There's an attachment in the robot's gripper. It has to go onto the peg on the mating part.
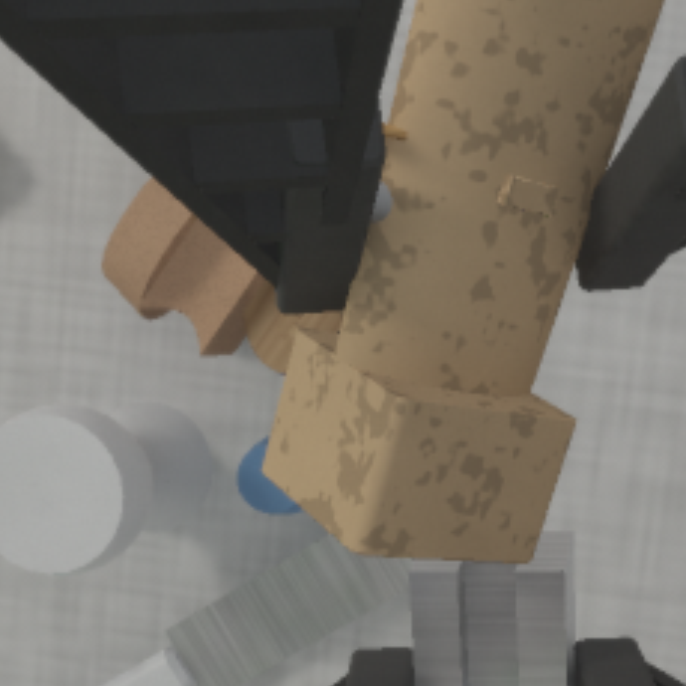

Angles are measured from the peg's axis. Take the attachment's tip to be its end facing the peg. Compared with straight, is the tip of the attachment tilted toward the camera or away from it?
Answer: The tip is tilted 4° away from the camera.

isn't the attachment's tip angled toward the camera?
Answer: no
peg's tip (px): (494, 550)
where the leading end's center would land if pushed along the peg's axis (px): (398, 580)
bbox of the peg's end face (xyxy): [409, 531, 573, 571]
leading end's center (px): (395, 516)

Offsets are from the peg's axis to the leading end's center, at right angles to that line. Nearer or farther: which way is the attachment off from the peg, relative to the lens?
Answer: Nearer

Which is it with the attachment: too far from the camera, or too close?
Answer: Too close to the camera, 10.8 mm.

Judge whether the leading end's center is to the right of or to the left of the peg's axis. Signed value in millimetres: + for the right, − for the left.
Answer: -10.9
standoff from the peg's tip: 7.1 mm

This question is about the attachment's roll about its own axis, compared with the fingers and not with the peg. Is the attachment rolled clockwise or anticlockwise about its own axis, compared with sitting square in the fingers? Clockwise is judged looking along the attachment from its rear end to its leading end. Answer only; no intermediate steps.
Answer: anticlockwise
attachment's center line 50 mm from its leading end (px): (531, 44)

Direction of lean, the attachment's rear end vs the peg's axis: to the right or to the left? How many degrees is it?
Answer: right, 18 deg

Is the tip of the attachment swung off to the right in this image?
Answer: No.

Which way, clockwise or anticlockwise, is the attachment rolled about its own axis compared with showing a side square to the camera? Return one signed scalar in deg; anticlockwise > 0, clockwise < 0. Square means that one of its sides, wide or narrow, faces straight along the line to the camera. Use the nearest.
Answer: 35
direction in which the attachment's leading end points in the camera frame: [-0.28, 0.91, 0.29]
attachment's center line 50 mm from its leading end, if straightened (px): (367, 24)

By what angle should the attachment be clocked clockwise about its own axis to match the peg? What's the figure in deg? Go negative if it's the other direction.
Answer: 41

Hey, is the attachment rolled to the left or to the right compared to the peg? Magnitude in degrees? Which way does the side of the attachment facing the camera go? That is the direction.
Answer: right, 41 deg
